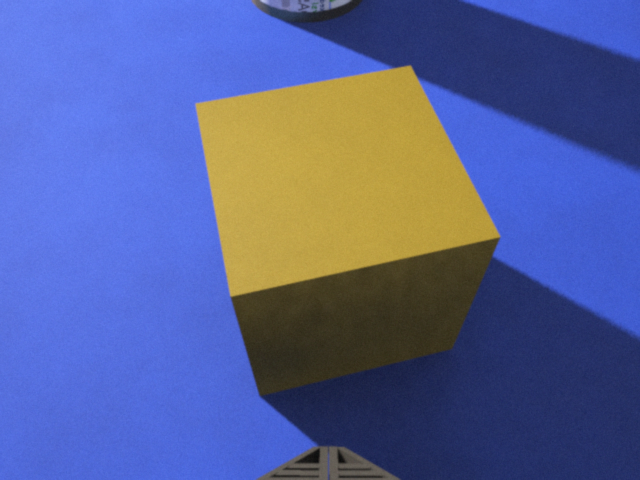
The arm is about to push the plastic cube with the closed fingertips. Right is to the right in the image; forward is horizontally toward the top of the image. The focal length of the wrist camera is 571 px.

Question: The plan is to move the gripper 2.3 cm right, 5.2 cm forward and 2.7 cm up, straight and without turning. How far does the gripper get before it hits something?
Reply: About 3.0 cm
